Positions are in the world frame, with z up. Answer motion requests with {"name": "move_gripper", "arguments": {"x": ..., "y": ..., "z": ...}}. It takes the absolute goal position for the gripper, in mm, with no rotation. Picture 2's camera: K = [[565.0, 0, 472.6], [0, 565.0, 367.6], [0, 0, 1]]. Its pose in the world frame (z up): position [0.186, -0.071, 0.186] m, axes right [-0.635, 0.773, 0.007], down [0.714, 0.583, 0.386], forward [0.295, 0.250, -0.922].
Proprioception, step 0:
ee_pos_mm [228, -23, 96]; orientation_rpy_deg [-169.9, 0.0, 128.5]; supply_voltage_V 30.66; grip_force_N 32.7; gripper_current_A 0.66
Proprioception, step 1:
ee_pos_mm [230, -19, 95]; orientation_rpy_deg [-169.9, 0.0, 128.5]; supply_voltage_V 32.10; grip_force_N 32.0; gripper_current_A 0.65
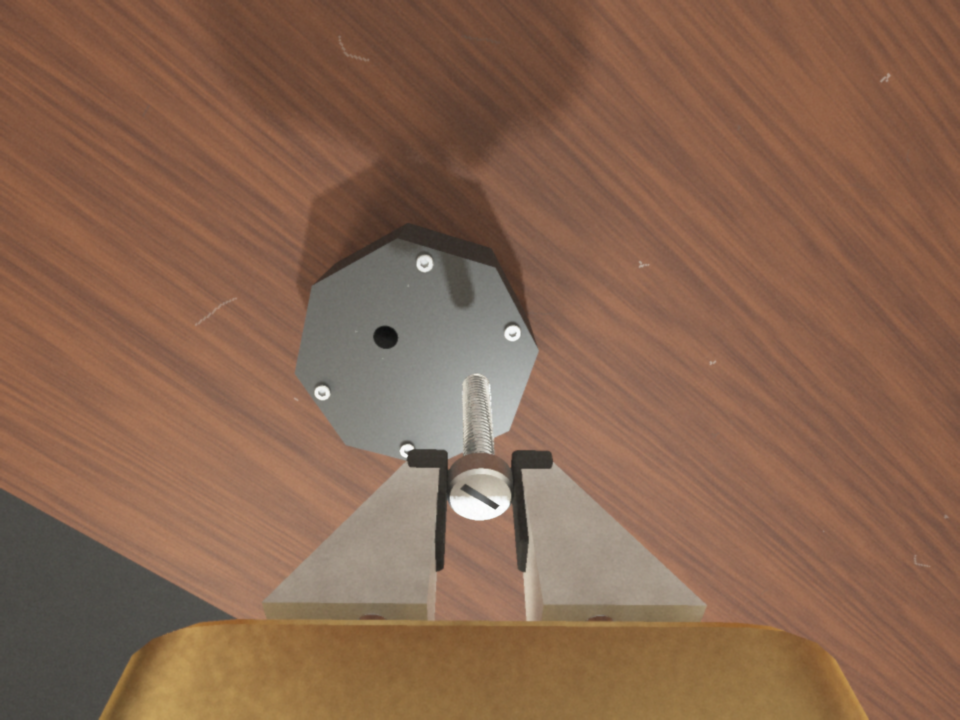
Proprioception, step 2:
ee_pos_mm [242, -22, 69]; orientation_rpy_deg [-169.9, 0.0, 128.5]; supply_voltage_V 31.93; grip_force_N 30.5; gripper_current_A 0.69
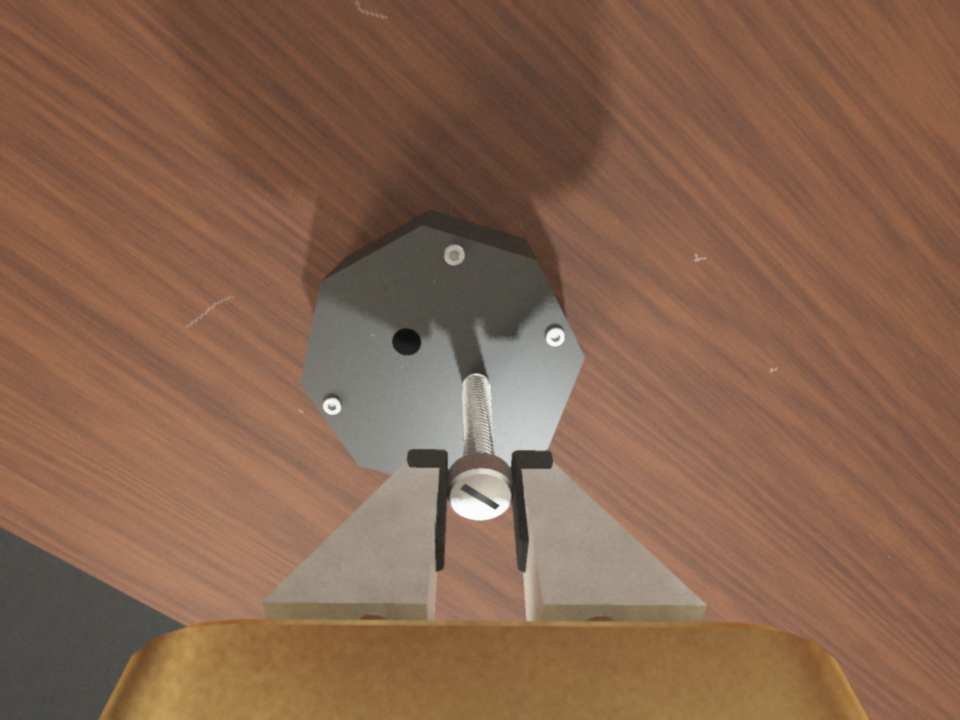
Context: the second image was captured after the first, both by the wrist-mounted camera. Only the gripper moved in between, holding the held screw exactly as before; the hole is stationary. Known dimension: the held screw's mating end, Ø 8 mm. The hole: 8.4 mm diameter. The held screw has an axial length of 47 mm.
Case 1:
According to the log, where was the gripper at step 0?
[228, -23, 96]
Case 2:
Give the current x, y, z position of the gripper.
[242, -22, 69]
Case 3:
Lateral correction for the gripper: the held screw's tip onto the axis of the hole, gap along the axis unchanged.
{"name": "move_gripper", "arguments": {"x": 245, "y": -46, "z": 69}}
